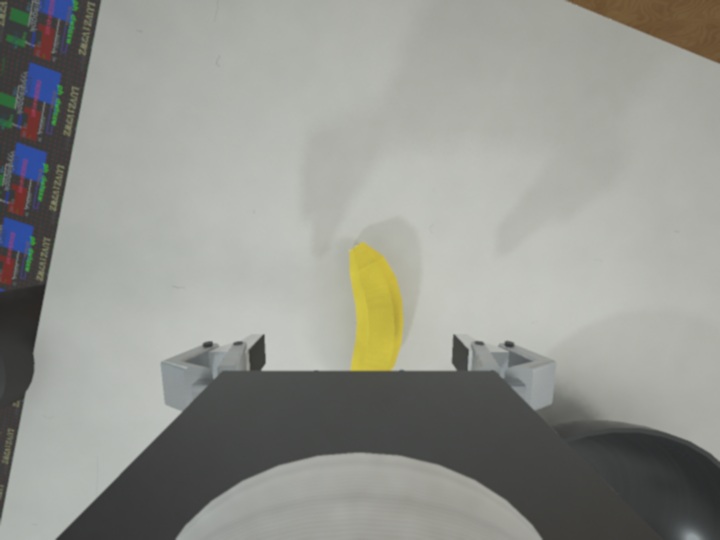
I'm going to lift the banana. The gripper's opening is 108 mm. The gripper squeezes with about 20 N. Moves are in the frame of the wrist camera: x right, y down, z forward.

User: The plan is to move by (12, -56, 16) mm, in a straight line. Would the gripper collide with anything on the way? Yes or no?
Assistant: No

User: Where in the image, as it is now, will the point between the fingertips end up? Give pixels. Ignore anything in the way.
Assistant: (377, 254)

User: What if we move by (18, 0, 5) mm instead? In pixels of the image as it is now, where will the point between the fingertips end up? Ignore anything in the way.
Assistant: (388, 346)

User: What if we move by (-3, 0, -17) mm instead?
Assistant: (352, 358)
